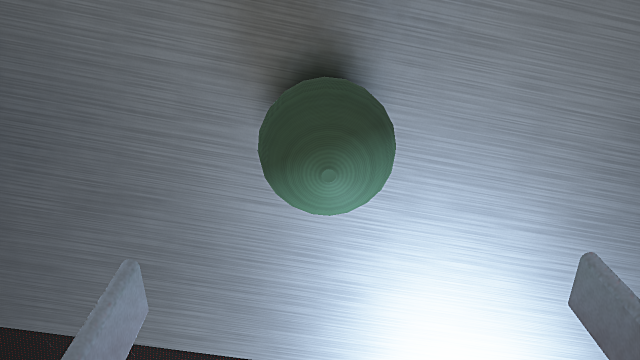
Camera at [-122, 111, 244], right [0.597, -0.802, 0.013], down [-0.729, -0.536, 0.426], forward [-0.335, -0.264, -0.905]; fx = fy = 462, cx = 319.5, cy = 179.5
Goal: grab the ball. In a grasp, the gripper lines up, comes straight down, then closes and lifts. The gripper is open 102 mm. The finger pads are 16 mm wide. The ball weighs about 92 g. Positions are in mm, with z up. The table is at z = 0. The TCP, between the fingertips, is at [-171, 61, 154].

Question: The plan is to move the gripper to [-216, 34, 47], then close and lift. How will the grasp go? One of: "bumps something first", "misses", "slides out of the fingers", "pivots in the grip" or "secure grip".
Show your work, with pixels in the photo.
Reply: Open fingertips: [223, 233] and [429, 230]
Their height above the table: 47 mm
Way in: clear.
Between the pads: nothing. They close 1 mm to the side of it.
Answer: misses

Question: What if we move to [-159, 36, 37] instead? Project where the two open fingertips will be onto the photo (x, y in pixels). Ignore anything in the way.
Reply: [287, 136] and [502, 134]

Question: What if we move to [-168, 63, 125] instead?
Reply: [176, 211] and [525, 206]

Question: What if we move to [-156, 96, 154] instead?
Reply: [24, 157] and [515, 151]

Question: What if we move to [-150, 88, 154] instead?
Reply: [77, 158] and [566, 151]
